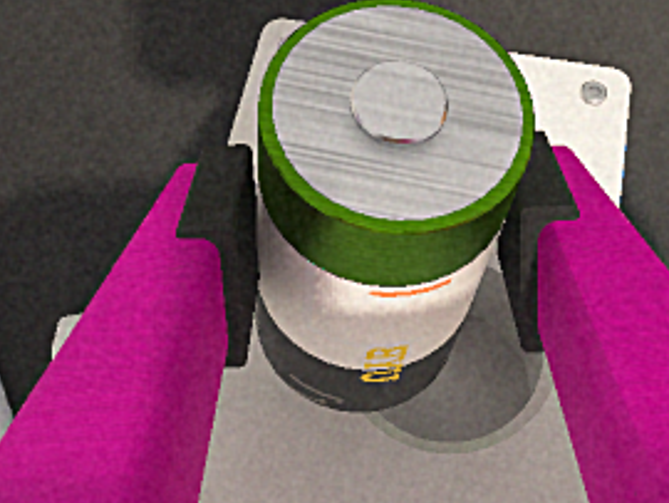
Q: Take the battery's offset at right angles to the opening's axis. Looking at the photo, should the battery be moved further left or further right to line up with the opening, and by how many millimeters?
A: Further right, 12.0 mm
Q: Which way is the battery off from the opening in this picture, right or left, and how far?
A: Left, 12.0 mm
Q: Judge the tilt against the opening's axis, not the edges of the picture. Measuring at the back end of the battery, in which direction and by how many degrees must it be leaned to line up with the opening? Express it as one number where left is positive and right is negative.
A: +6.5°
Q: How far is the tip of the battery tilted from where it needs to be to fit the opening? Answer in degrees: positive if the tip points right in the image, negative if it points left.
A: -6.5°
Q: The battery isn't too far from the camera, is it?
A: No, it isn't.
